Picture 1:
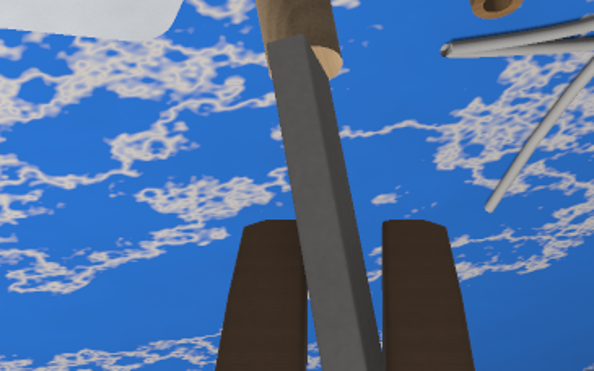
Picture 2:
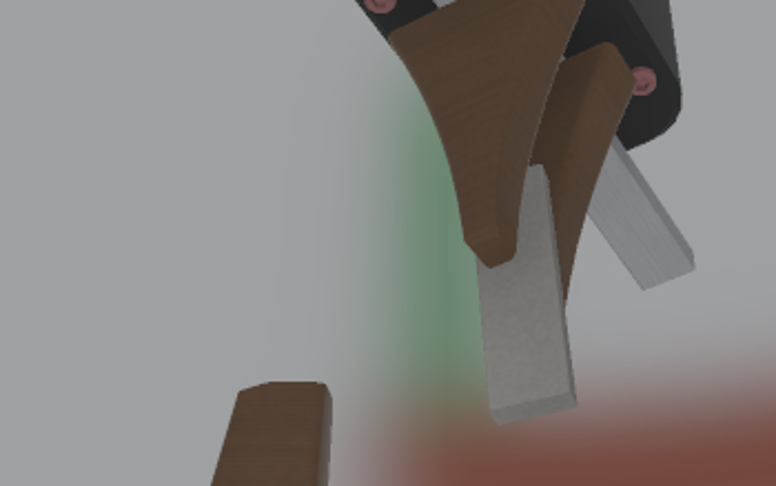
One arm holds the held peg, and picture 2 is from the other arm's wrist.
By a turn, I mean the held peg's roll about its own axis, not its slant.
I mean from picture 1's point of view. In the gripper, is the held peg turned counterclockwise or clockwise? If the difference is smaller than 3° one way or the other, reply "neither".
Counterclockwise
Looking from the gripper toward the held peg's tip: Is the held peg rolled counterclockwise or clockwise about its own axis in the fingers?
Counterclockwise
